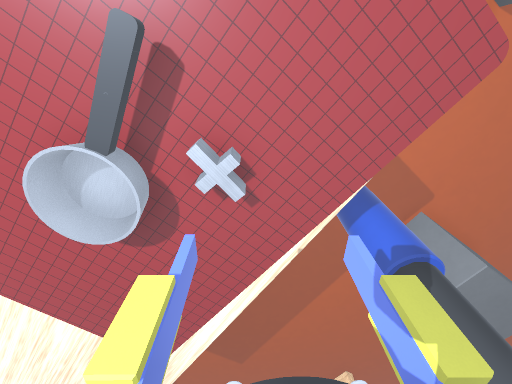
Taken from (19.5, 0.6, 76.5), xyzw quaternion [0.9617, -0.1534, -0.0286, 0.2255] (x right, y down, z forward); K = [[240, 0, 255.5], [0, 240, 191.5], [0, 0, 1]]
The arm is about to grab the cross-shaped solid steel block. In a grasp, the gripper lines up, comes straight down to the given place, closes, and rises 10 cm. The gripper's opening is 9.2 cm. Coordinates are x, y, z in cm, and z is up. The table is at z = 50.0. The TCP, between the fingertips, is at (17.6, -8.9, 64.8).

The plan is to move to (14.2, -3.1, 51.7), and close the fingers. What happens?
The fingers miss it, and close on air.
